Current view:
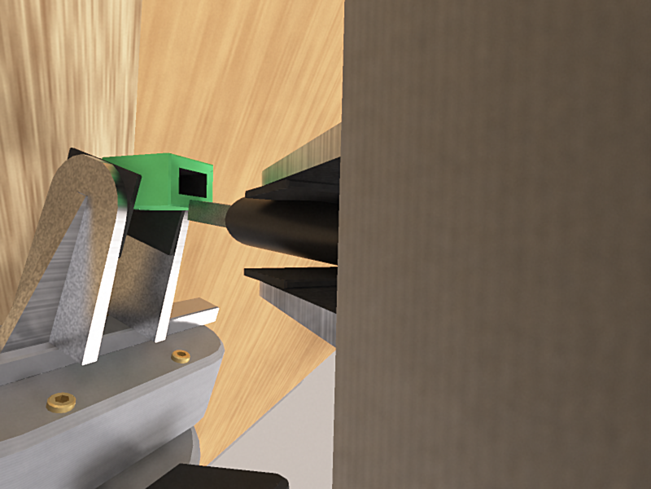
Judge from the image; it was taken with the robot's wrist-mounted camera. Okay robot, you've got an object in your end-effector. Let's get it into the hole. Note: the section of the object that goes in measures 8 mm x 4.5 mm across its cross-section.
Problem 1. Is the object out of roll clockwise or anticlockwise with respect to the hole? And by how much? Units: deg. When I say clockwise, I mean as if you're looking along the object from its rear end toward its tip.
0°
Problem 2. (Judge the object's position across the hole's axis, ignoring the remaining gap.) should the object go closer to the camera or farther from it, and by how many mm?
closer to the camera, 1.1 mm
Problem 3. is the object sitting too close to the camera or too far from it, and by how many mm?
too far from the camera, 1.1 mm
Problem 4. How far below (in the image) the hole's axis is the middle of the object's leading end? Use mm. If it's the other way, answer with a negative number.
+6.1
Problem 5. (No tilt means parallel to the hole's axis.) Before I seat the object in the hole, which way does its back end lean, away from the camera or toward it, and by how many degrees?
Toward the camera, by 13 degrees.
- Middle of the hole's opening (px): (193, 183)
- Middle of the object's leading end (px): (202, 211)
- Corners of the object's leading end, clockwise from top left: (189, 200), (217, 203), (215, 221), (187, 219)
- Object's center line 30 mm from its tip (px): (308, 229)
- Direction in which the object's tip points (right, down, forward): [-0.82, -0.16, 0.56]
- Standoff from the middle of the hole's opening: 1.2 mm
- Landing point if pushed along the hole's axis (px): (198, 211)
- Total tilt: 14°
